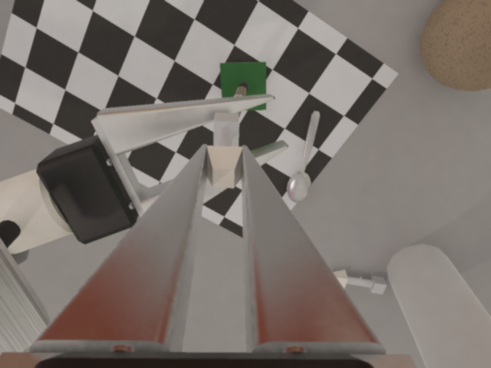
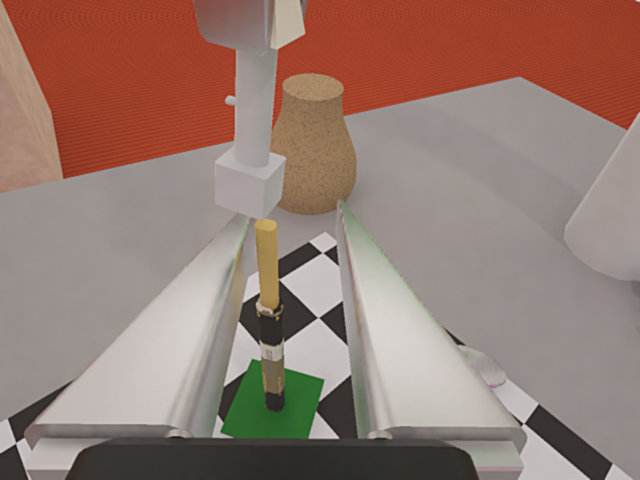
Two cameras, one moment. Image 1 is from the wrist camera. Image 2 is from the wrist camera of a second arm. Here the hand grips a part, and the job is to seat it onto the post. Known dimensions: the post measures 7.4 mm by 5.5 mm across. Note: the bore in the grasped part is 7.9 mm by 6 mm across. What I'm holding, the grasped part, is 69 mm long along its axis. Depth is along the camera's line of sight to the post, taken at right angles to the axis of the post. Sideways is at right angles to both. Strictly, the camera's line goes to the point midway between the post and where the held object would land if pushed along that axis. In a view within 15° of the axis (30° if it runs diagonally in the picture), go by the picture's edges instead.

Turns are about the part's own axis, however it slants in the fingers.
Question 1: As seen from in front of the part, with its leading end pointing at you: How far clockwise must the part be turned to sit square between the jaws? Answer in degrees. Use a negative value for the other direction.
0

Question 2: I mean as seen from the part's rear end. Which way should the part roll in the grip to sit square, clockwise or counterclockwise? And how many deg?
0°

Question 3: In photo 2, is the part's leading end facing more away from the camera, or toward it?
Away
